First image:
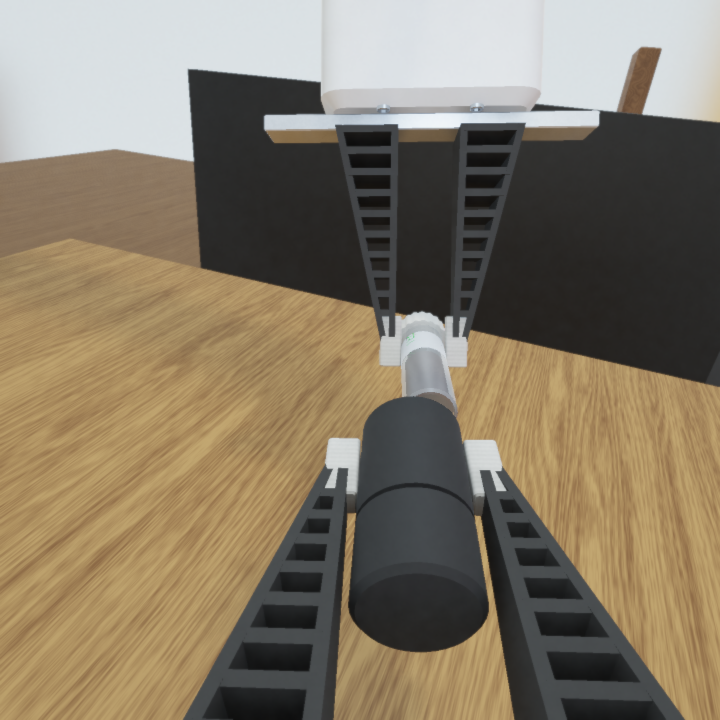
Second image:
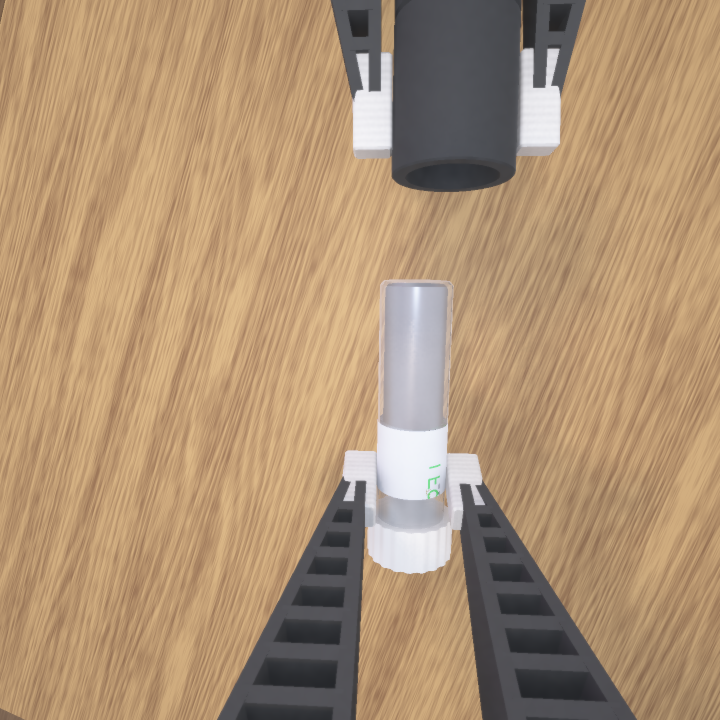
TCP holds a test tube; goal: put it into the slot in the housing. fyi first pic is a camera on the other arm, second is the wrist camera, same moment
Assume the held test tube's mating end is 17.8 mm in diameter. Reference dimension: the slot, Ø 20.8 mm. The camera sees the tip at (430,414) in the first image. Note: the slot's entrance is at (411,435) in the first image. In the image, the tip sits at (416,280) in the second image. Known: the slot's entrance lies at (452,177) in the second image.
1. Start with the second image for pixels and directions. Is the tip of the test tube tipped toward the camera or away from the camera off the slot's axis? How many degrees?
7° toward

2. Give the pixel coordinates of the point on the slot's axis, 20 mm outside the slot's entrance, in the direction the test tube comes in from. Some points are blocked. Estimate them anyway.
(449,268)

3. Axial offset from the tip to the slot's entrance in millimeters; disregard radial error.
22 mm

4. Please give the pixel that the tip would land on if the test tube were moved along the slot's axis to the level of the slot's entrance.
(418,187)

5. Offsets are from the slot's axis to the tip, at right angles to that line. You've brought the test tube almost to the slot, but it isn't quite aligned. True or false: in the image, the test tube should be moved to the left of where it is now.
False

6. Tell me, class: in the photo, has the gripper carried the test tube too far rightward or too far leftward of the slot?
It has carried it too far leftward.

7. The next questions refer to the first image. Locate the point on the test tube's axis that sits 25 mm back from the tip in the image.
(426,380)

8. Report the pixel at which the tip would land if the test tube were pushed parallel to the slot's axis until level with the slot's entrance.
(434,460)

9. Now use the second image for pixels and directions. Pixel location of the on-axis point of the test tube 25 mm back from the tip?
(413,381)

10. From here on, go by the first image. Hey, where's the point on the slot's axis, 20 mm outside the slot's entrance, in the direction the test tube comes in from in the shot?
(409,394)

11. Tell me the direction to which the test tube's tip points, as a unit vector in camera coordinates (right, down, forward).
[-0.06, 0.40, -0.92]

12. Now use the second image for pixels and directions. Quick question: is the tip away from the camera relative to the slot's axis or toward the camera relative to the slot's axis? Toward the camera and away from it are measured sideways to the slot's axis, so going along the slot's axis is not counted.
away

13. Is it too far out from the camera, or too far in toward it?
Too far out from the camera, 8 mm.
